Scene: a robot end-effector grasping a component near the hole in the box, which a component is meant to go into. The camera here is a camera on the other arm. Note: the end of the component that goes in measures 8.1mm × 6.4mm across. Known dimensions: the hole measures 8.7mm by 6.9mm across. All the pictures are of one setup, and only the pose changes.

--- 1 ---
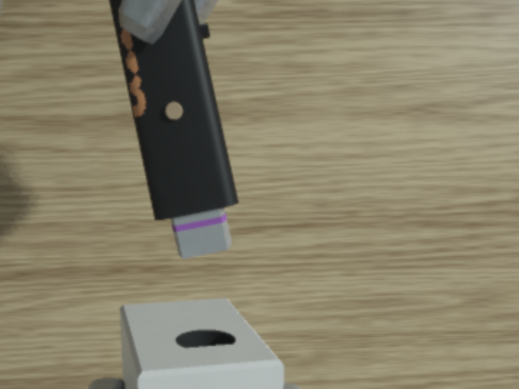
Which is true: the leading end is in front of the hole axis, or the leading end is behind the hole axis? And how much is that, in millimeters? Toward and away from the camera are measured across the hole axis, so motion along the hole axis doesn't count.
2 mm behind
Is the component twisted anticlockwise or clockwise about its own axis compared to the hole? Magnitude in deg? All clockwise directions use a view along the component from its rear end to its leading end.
13° clockwise

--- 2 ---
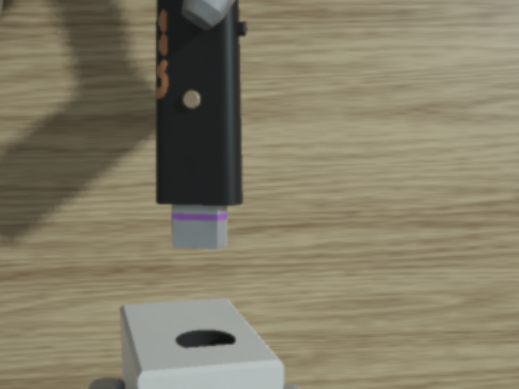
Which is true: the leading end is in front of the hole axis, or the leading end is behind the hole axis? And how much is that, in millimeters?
1 mm behind
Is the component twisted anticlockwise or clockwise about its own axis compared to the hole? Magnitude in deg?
28° clockwise

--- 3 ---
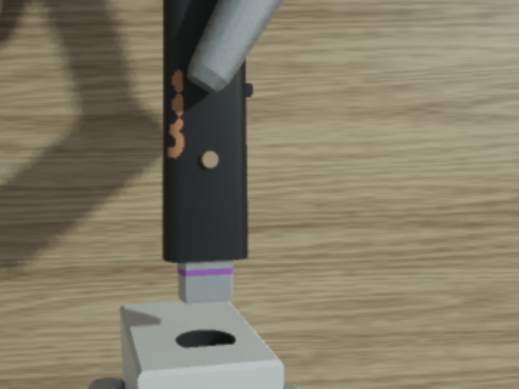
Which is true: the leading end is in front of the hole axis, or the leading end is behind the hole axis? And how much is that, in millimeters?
0 mm
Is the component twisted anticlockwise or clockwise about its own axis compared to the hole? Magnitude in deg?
0°
